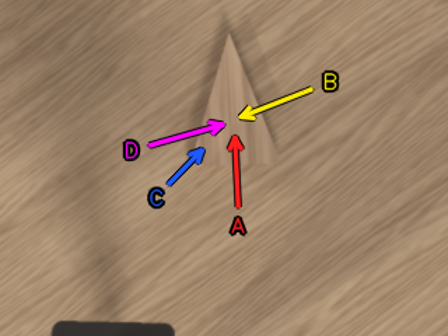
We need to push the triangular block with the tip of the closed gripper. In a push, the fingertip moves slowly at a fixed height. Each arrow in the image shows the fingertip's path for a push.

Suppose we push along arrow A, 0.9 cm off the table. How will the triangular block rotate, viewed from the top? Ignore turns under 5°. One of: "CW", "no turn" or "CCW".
no turn
